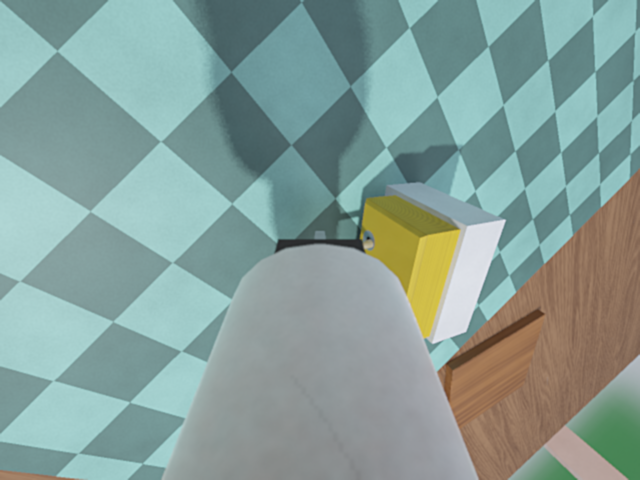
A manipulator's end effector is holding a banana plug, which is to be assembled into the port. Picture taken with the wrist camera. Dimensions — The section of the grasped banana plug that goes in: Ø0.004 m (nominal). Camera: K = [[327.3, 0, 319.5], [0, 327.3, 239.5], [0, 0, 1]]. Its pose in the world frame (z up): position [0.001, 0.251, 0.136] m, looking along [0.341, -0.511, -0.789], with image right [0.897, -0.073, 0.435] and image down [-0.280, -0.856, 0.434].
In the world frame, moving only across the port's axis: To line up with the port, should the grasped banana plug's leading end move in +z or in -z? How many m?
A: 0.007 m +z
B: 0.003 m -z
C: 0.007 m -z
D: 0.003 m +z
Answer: B
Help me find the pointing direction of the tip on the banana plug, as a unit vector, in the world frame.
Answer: [1.00, -0.09, 0.00]
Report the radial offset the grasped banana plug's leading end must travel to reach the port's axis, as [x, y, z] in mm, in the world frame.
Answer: [0.0, -0.1, -3.1]
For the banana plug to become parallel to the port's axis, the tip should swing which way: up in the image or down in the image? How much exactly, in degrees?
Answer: Can't tell exactly from this view: probably between 26° up and 7° down. A closer look or another angle would help.
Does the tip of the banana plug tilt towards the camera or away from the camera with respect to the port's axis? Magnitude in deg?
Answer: Can't tell exactly from this view: somewhere between 15° towards and 20° away. I'd look again from closer, or from another side.
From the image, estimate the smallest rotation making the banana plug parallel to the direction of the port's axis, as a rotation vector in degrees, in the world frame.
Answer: [0, 0, -4]
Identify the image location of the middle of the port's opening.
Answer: (368, 240)
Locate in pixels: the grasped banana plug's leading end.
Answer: (371, 243)
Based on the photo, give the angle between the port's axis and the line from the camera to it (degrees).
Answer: 57
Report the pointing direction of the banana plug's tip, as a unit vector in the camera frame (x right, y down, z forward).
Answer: [0.90, -0.20, 0.38]
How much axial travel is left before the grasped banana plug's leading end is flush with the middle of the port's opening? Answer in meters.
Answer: 0.000 m
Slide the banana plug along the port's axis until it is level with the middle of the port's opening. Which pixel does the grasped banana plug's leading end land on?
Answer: (372, 243)
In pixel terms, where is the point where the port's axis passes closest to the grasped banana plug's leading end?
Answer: (368, 240)
